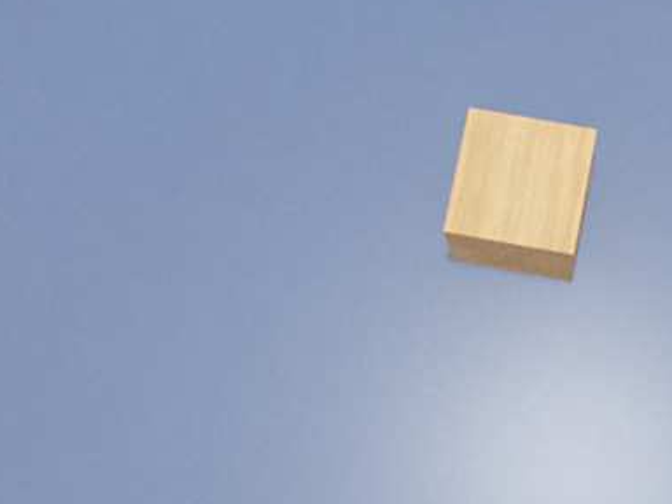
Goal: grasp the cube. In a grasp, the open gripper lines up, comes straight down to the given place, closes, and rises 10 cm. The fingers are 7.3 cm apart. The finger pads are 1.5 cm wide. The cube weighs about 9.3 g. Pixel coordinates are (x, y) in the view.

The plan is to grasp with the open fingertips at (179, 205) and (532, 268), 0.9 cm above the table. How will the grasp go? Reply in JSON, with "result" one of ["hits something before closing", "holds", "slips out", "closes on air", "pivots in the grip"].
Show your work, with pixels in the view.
Way in: a finger hits the cube at (546, 216).
Answer: {"result": "hits something before closing"}
